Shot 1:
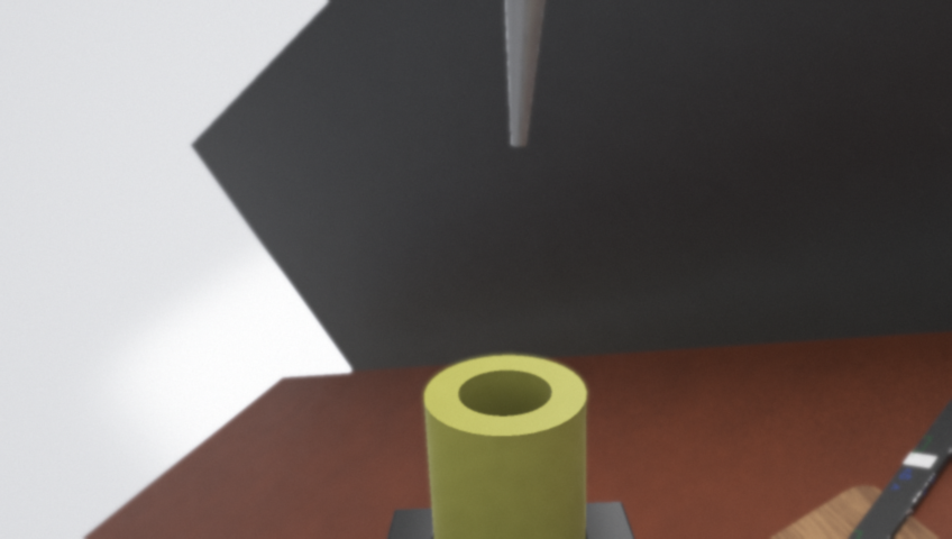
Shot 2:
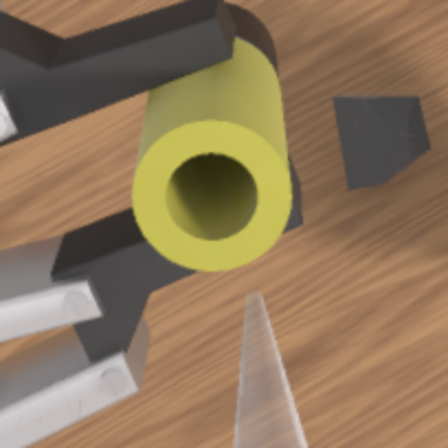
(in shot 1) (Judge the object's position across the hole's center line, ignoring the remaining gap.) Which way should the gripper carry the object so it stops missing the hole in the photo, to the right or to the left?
It should carry it to the left.
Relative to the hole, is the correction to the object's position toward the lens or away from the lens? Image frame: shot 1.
Toward the lens
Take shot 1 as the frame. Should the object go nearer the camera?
Yes
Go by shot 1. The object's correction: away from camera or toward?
Toward the camera.
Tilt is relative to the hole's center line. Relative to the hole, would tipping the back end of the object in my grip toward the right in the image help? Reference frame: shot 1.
No
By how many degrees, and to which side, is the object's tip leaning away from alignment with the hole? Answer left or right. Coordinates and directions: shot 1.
3.9 degrees, left
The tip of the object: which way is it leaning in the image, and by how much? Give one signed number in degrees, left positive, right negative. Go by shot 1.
3.9°
